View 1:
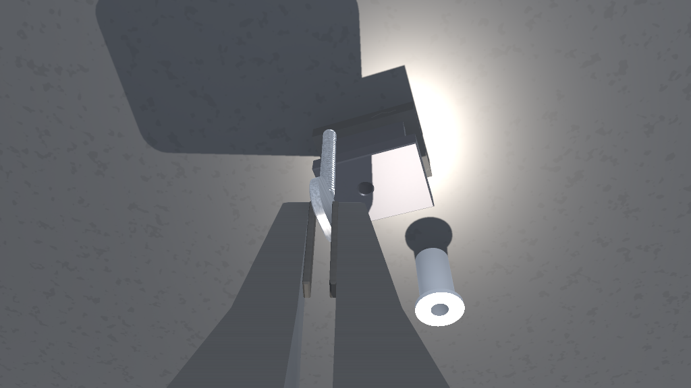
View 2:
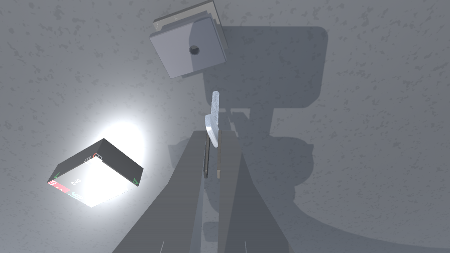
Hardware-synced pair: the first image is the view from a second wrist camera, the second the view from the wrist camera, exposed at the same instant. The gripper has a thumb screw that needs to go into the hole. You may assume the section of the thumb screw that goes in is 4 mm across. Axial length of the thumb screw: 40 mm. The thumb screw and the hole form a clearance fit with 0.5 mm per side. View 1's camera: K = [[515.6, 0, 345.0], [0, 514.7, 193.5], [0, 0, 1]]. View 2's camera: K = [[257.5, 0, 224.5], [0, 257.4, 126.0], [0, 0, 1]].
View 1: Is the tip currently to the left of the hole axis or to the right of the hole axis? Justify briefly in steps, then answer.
Tip at (329, 134), hole at (365, 188)
Gap along the axis ≈ 6.6 mm
Pushed straight in, it lands at (330, 124)
Its miss has a component of 37.2 px left
Scale that way ≈ 3.19 px/mm
Offset = 37.2 / 3.19 = 11.7 mm
=> Left
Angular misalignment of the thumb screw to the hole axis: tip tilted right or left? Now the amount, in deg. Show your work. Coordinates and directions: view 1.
Tip at (329, 134)
30 mm back along its center line: (326, 198)
If it were straight, that would be at (323, 193)
The difference has a component of 3.2 px right
At about 4.11 px/mm, that's 3.2 / 4.11 = 0.8 mm
Its tail end leans asin(0.8 / 30) = 2° that way, so its tip points left
=> 2° left
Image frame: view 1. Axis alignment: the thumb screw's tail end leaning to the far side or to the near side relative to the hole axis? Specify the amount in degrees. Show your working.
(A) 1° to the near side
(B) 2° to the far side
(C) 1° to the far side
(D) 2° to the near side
If it were straight, the thumb screw would be seen about 29° from end-on
It's seen about 31° from end-on
Its tail end leans 31 - 29 = 2° to the far side, so its tip points to the near side
=> B
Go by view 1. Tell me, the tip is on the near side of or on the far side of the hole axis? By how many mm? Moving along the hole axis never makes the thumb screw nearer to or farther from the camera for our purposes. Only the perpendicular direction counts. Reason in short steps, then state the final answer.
View 1: tip at (329, 134), hole at (365, 188)
View 2: tip at (215, 93), hole at (194, 50)
Let g be the gap along the axis, d the offset away from view 1's camera, and s the offset to the right in view 1
s ≈ -11.6 mm
In view 1 it looks -15.8 mm out along the axis: 0.56 g + 0.82 d + 0.05 s = -15.8
In view 2 it looks 21.2 mm out along the axis: 0.42 g - 0.89 d + 0.18 s = 21.2
Solving: g = 6.6 mm, d = -23.1 mm
=> 23.1 mm to the near side
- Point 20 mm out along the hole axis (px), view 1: (365, 227)
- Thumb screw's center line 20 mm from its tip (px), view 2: (214, 113)
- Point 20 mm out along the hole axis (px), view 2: (191, 68)
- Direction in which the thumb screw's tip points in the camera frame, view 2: [0.00, -0.61, 0.79]
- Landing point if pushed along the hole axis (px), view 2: (215, 87)
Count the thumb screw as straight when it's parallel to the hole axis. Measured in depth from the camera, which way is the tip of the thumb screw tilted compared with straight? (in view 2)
Away from the camera
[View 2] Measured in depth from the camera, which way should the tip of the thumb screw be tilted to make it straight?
Toward the camera
